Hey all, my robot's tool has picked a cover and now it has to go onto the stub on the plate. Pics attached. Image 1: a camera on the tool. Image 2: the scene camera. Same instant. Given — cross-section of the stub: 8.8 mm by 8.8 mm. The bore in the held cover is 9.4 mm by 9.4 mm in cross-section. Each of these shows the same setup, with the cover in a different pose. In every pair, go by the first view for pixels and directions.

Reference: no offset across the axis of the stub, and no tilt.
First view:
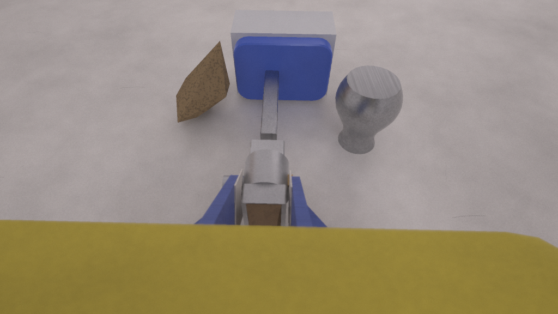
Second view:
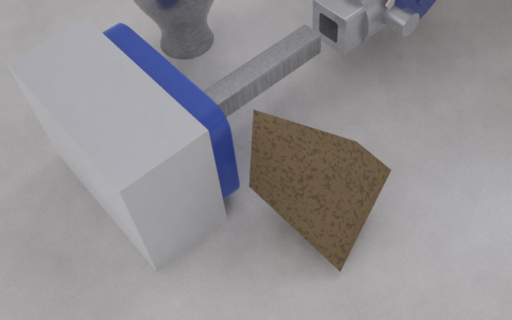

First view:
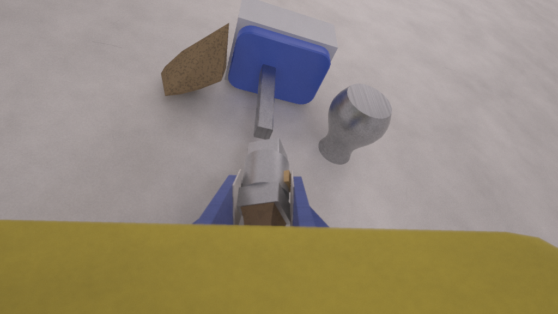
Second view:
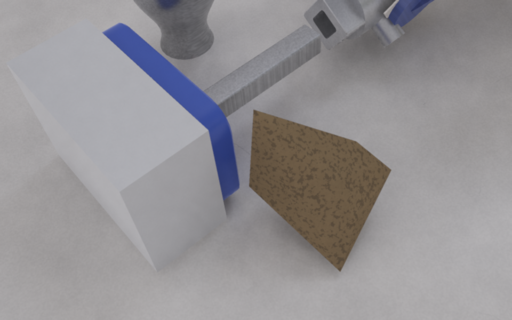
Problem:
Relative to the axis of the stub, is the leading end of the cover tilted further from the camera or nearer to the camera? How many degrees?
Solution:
0°
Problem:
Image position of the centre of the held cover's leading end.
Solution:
(267, 150)
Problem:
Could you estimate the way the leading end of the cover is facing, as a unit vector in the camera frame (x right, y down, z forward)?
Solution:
[0.02, -0.77, 0.64]
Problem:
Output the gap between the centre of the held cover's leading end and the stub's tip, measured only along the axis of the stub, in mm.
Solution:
9.6

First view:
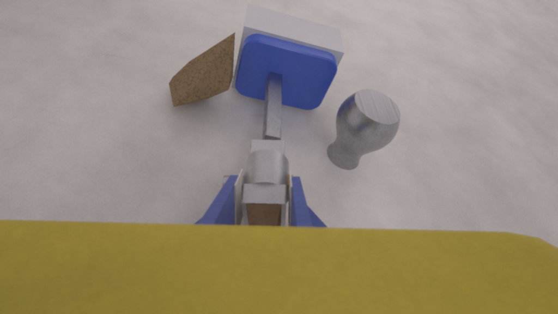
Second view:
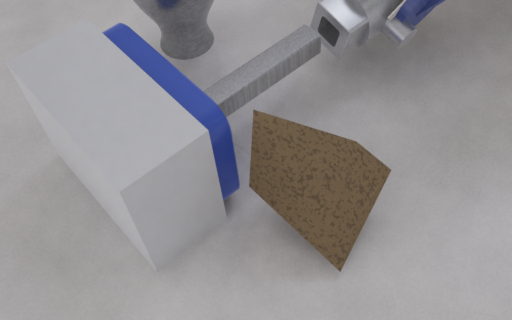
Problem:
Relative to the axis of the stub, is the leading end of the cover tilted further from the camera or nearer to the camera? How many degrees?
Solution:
0°
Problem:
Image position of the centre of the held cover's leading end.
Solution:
(267, 150)
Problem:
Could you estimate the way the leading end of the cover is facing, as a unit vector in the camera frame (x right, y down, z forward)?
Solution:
[0.02, -0.77, 0.64]
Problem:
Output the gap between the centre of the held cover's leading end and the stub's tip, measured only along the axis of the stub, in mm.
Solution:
6.5

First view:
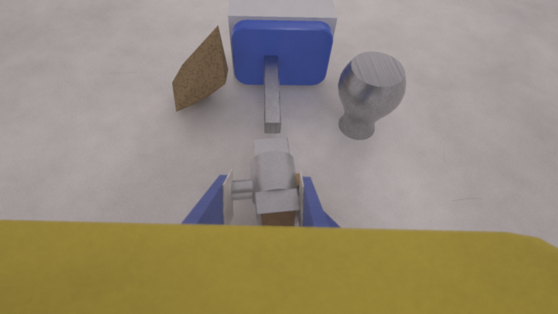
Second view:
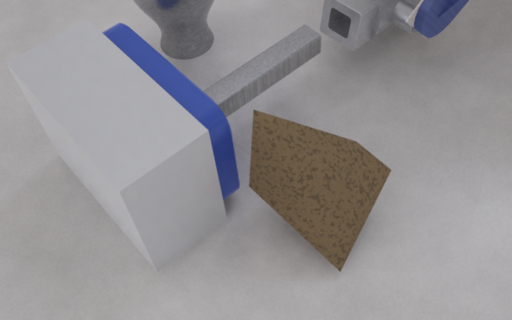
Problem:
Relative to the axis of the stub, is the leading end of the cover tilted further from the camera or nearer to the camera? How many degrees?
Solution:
7° nearer
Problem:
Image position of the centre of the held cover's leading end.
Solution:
(270, 146)
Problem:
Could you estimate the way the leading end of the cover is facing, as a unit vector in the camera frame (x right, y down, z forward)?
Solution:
[-0.10, -0.88, 0.47]
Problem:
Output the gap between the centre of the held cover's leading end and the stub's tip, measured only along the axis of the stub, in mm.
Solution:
12.3
